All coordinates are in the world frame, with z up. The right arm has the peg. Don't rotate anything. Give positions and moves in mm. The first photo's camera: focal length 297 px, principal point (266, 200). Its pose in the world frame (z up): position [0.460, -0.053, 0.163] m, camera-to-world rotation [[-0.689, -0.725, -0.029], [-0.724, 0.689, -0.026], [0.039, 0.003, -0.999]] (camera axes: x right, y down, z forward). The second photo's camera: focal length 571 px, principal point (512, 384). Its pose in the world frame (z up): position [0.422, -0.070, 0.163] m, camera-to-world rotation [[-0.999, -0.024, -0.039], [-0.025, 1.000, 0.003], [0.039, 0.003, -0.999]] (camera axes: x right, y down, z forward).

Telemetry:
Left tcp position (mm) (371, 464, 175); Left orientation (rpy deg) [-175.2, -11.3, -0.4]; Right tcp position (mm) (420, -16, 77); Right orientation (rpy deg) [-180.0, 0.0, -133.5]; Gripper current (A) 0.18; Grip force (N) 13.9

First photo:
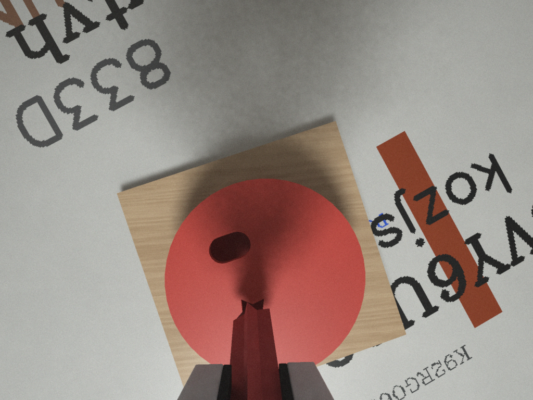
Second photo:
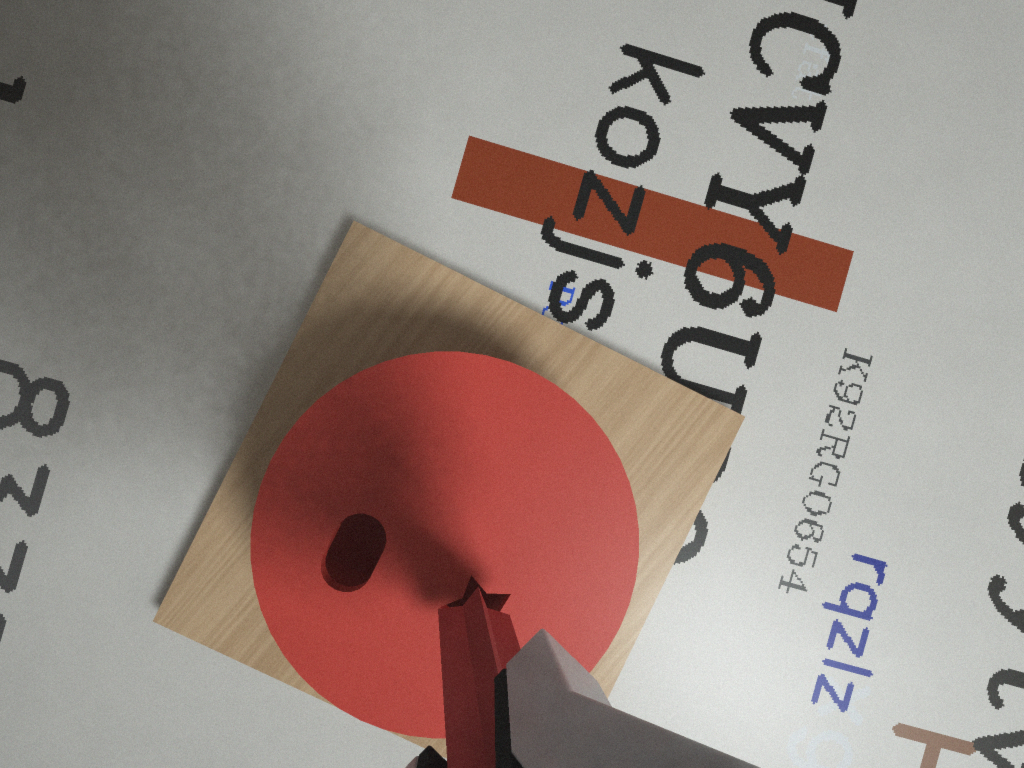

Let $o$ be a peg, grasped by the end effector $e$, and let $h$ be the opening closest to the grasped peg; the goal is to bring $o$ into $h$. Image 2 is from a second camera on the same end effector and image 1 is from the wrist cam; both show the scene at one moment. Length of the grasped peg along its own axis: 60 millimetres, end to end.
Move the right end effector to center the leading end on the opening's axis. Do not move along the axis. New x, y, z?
(419, -15, 77)
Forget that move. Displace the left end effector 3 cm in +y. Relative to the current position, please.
(0, 30, 0)
